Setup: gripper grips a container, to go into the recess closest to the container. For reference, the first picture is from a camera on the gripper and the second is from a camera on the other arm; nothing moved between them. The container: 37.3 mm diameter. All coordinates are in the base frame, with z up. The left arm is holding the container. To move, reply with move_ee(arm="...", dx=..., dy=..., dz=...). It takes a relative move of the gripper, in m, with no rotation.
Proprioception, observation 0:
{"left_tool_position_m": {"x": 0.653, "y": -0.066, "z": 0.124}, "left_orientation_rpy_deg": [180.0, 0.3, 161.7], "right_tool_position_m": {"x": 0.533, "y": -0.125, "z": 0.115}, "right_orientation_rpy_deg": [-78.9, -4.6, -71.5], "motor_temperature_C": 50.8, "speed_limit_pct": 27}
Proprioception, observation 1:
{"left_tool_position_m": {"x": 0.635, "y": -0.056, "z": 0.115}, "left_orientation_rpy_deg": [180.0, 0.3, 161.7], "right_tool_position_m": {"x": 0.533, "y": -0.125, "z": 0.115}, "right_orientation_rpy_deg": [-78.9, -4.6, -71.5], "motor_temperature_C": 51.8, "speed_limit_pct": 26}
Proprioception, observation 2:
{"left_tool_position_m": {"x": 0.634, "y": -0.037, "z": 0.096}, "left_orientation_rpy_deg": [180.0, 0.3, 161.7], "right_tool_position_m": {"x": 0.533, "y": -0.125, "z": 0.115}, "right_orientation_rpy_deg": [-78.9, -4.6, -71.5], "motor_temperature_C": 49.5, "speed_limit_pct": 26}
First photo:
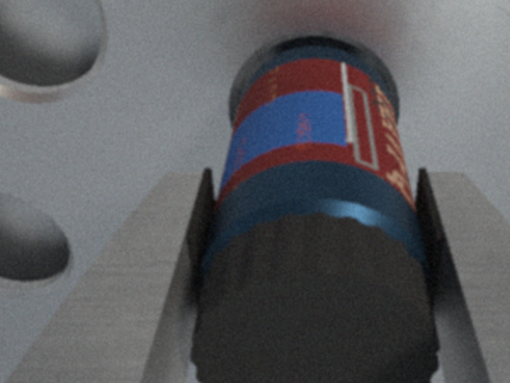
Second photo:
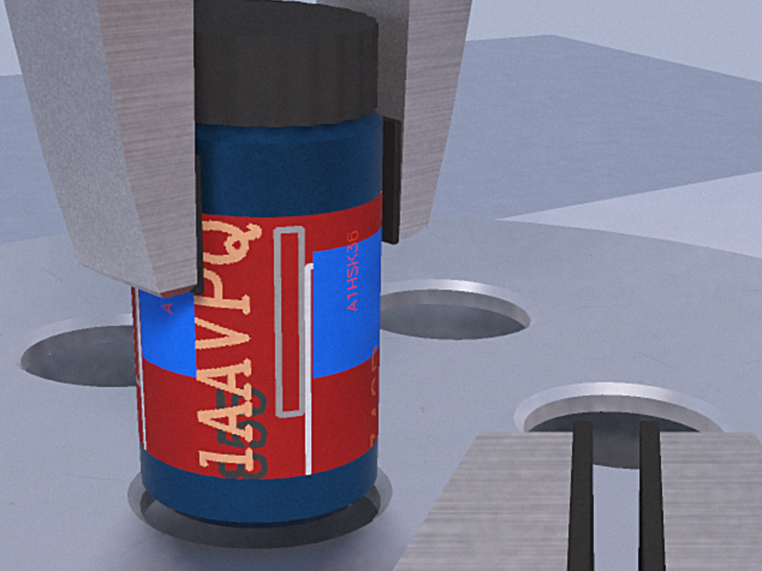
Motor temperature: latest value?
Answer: 49.5 C

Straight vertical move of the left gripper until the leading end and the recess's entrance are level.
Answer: move_ee(arm="left", dx=0.000, dy=0.000, dz=-0.001)

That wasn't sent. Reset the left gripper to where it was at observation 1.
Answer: move_ee(arm="left", dx=0.001, dy=-0.019, dz=0.019)
